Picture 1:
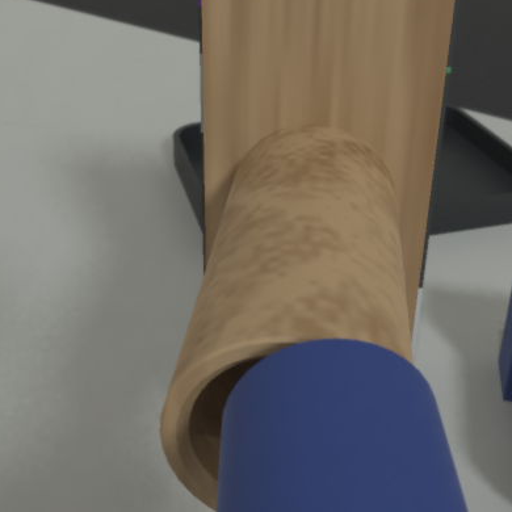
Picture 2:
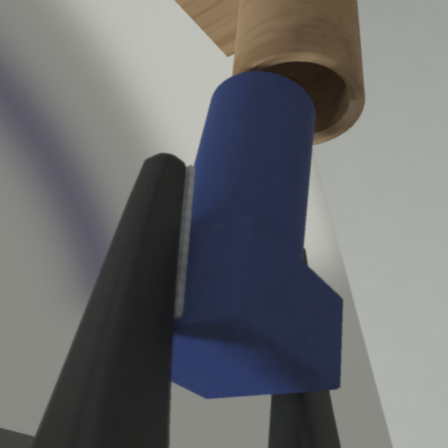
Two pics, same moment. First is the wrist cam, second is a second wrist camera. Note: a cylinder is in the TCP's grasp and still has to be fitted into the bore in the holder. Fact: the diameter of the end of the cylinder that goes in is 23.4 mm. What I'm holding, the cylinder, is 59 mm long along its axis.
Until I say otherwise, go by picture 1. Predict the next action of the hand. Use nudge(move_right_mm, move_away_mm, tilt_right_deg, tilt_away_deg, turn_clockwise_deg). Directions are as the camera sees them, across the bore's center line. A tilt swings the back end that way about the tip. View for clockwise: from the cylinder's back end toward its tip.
nudge(-4.3, 6.1, -6, 1, 0)
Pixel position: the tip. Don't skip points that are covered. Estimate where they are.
(329, 415)
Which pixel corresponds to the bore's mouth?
(288, 444)
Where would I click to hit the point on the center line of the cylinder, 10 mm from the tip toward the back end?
(337, 487)
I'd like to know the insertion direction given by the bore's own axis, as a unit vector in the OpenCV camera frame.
[0.06, -0.43, 0.90]
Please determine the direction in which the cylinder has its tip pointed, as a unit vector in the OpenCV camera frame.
[-0.05, -0.41, 0.91]
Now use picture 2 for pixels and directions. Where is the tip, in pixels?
(263, 108)
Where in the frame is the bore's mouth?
(296, 105)
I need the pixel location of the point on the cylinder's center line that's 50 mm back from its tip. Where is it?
(227, 313)
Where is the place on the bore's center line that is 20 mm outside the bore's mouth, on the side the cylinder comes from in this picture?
(295, 178)
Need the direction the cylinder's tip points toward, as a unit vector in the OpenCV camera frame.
[0.13, -0.80, 0.58]
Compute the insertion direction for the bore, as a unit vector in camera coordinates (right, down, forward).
[0.05, -0.85, 0.52]
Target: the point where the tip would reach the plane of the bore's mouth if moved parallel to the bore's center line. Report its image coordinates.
(263, 104)
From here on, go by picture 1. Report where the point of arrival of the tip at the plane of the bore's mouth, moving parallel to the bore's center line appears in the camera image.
(329, 407)
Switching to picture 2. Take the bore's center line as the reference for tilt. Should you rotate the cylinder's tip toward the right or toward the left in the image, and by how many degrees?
Toward the left, 4°
